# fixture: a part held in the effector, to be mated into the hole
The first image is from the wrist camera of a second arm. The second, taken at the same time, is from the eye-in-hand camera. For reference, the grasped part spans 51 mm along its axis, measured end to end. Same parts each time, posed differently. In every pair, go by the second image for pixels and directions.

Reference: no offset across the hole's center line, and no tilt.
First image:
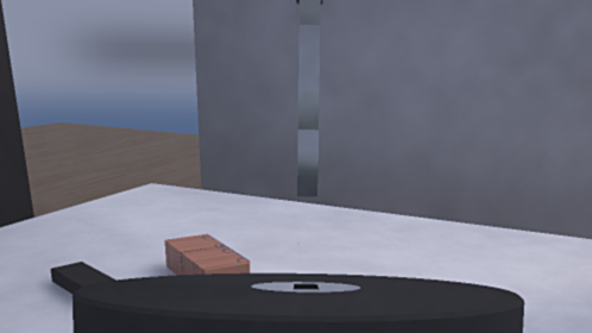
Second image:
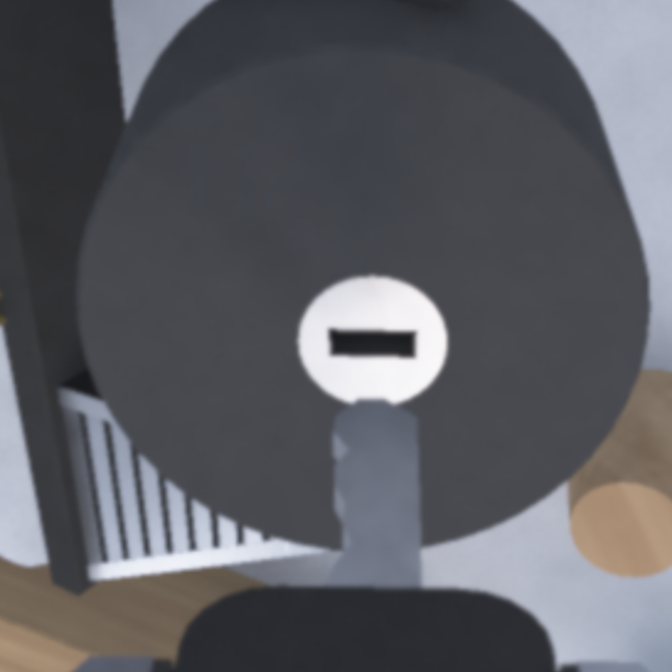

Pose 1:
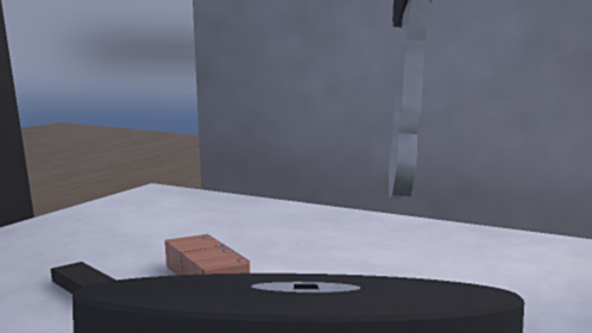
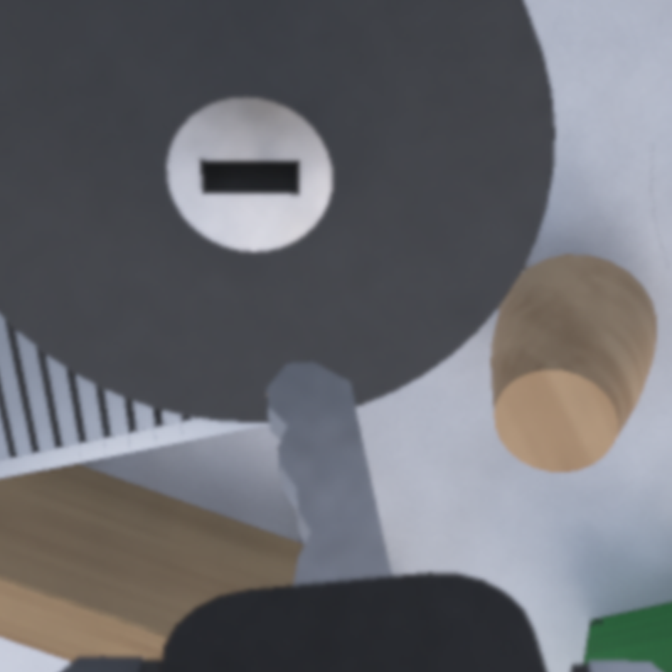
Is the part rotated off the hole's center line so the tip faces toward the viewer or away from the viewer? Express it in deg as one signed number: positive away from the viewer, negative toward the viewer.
-4

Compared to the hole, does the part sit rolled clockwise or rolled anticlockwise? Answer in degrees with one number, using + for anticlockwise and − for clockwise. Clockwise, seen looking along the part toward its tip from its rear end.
0

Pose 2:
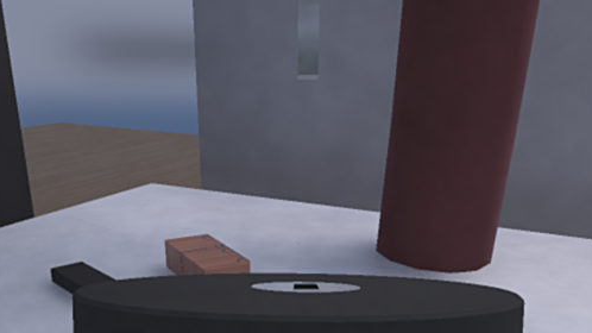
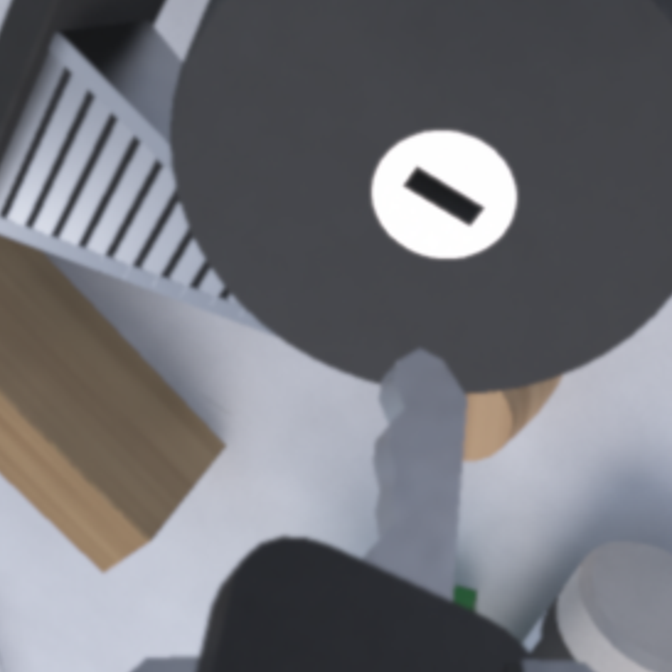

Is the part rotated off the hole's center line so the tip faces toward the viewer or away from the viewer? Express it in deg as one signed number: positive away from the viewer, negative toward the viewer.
0

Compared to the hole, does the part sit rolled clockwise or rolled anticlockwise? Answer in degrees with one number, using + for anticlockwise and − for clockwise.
0

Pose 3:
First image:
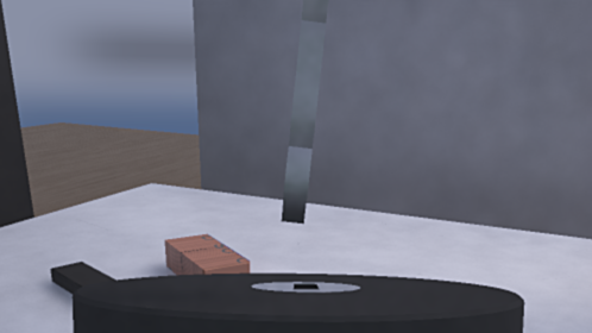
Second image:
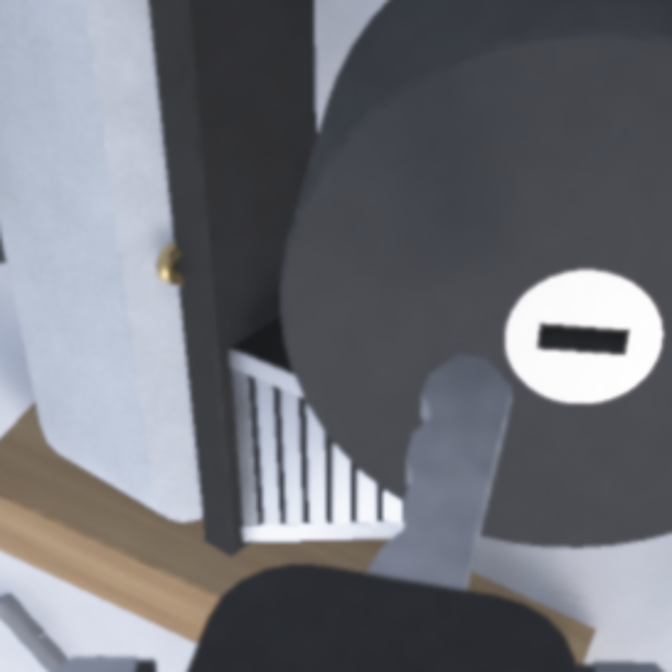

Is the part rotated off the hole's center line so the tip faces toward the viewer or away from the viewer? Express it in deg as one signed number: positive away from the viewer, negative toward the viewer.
-5

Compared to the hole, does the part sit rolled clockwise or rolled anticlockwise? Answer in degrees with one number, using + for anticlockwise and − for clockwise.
0

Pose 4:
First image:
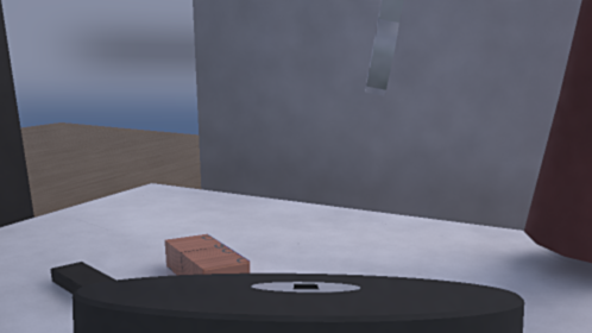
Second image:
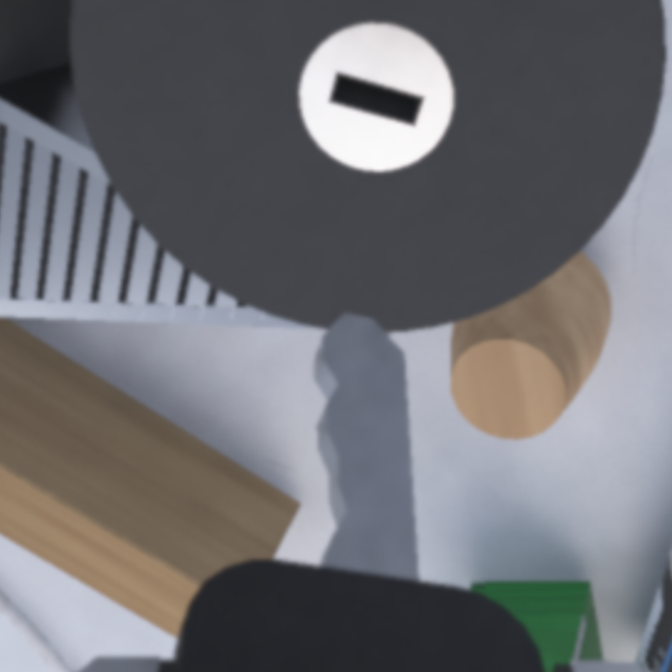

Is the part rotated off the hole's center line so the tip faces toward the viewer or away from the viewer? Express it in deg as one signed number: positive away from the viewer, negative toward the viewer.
-11

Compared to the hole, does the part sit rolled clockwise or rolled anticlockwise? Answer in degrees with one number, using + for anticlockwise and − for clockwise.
-2

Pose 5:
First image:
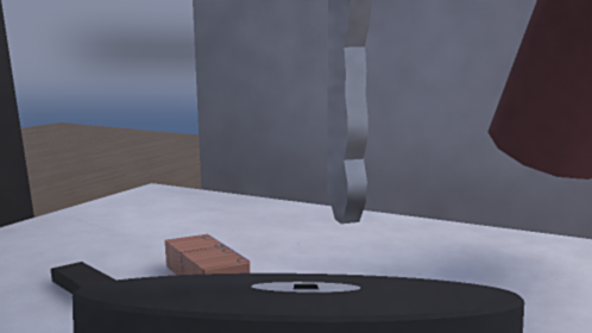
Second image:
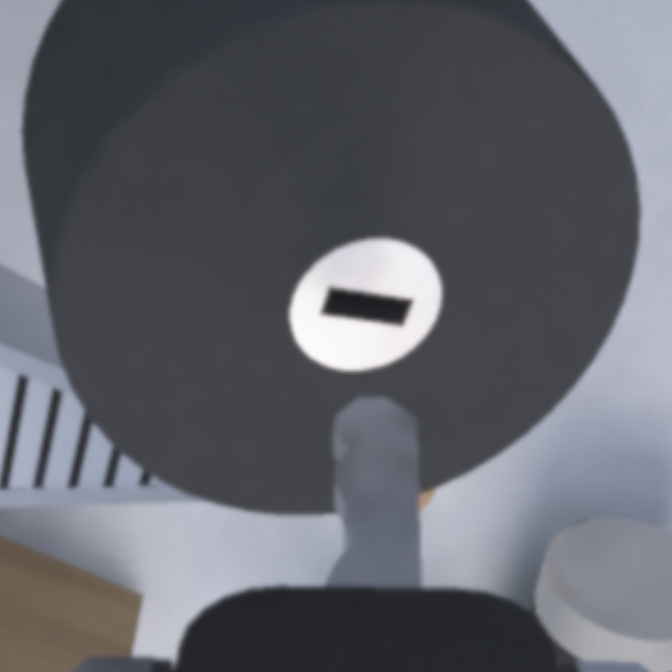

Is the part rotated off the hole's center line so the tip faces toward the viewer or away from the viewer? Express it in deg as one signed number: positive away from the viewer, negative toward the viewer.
12

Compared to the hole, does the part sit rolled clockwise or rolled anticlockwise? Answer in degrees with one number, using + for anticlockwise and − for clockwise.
17
